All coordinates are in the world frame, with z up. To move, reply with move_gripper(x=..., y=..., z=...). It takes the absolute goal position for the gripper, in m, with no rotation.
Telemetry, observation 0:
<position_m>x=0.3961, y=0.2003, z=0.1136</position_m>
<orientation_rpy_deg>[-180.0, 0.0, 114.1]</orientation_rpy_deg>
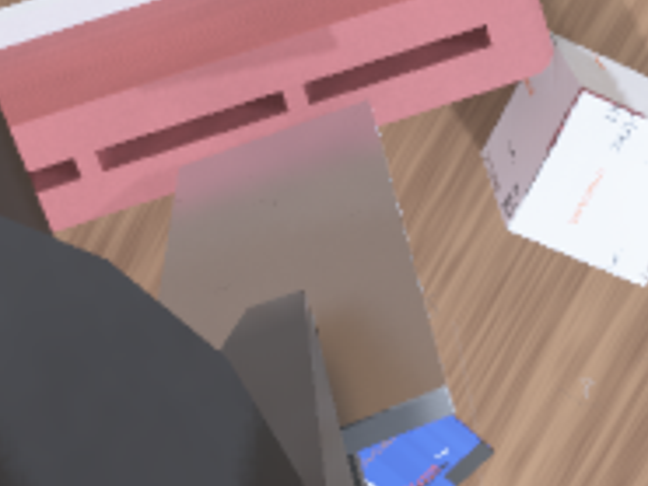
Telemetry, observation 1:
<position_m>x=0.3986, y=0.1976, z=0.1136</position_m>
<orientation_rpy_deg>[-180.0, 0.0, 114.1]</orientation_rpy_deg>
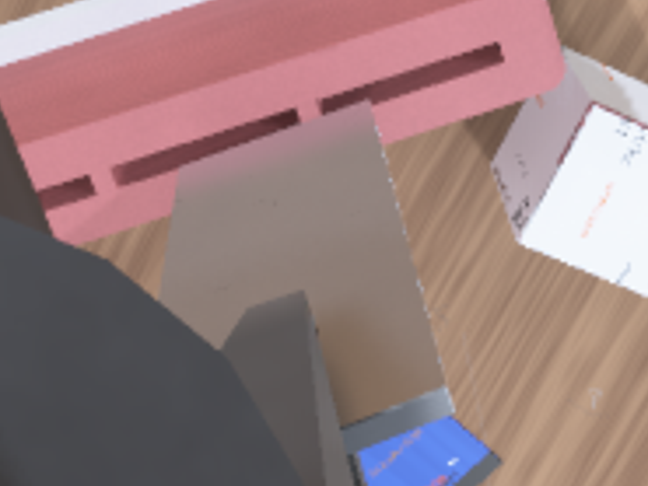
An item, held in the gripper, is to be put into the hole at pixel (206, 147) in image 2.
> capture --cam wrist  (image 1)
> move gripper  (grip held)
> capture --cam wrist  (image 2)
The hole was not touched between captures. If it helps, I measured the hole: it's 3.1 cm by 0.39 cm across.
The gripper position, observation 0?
x=0.3961, y=0.2003, z=0.1136
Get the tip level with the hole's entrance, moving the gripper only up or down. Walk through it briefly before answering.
Now at x=0.3986, y=0.1976, z=0.1136
Move by x=0.0000, y=0.0000, z=-0.0072
x: 0.3986 + 0.0000 = 0.3986
y: 0.1976 + 0.0000 = 0.1976
z: 0.1136 - 0.0072 = 0.1064
So: move_gripper(x=0.3986, y=0.1976, z=0.1064)
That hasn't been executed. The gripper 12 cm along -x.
move_gripper(x=0.2786, y=0.1976, z=0.1136)
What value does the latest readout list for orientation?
[-180.0, 0.0, 114.1]
